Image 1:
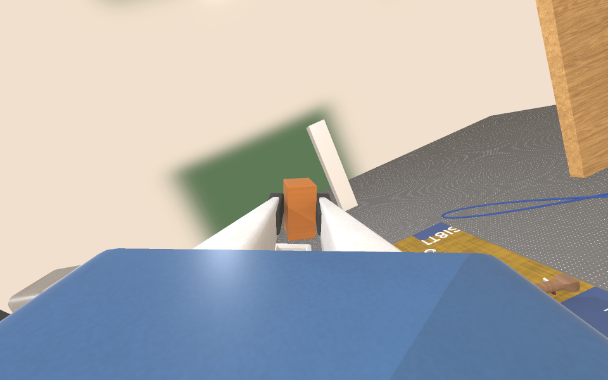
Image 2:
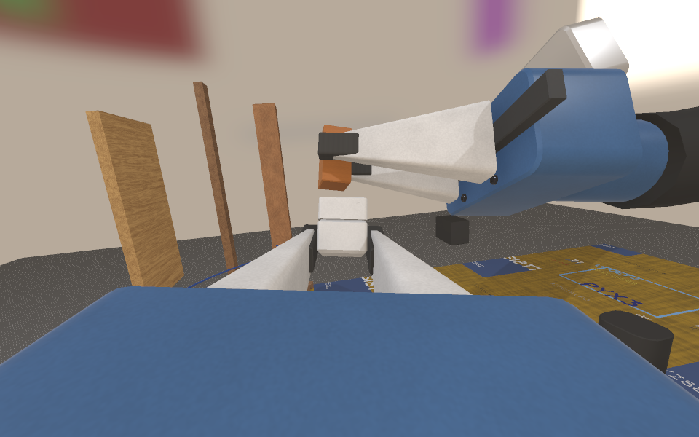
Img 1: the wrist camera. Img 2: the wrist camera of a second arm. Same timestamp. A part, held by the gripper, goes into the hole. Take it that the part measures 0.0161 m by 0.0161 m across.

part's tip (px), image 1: [299, 233]
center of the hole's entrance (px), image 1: [291, 254]
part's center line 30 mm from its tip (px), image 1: [299, 187]
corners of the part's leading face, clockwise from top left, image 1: [285, 229], [307, 226], [314, 238], [289, 241]
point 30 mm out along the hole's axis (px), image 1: [292, 208]
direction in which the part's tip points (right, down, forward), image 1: [0.00, 0.95, 0.31]
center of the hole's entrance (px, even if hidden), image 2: [343, 203]
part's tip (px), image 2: [333, 186]
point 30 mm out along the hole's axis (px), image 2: [344, 152]
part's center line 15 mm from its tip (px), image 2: [334, 161]
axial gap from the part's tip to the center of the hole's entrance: 11 mm
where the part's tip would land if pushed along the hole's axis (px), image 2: [333, 205]
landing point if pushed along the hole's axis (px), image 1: [298, 249]

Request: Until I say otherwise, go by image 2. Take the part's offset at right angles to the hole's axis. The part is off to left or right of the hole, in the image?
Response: Left

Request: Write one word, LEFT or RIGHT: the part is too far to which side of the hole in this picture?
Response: LEFT

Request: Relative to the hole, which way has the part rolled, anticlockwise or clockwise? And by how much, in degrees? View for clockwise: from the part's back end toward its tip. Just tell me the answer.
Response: anticlockwise, 13.1 degrees

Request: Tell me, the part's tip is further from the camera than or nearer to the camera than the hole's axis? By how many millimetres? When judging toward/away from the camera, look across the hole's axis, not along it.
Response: further, 4 mm

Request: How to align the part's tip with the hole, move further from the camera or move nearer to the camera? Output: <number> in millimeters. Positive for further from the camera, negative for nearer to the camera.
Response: -4

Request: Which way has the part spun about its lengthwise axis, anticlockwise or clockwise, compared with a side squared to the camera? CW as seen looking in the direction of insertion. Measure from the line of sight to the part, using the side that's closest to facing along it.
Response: anticlockwise

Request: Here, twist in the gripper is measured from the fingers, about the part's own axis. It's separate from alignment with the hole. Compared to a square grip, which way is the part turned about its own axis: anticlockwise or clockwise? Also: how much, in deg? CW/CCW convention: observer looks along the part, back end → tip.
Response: anticlockwise, 13.1 degrees
